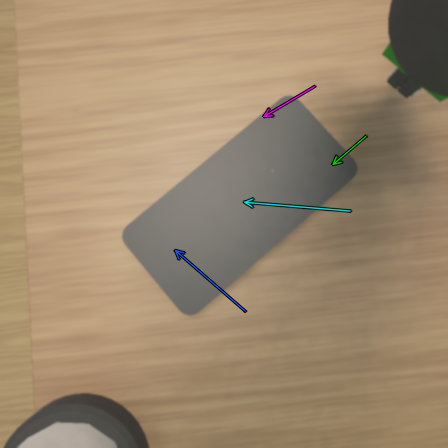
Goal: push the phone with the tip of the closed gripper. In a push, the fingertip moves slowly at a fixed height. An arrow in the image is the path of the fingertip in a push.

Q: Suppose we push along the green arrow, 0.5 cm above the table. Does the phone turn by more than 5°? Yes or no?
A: No
